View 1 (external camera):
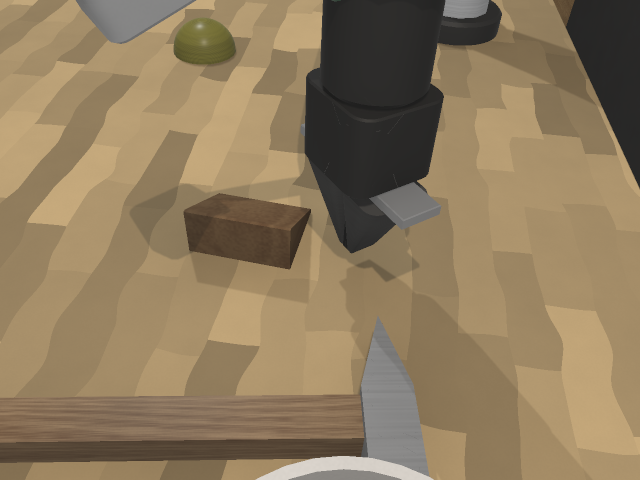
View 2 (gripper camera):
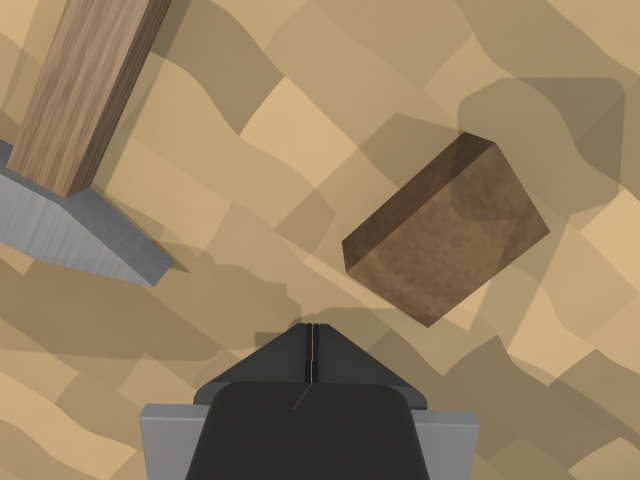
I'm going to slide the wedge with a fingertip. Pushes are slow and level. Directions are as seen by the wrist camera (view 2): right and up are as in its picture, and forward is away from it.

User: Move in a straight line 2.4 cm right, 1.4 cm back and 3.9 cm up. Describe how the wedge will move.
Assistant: It slides, and turns clockwise by about 20° (seen from above).

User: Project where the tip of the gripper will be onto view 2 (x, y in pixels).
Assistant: (378, 239)

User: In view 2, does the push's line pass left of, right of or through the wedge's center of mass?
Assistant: Left of it

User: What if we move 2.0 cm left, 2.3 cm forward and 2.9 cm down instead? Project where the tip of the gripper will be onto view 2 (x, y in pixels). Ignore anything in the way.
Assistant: (268, 395)
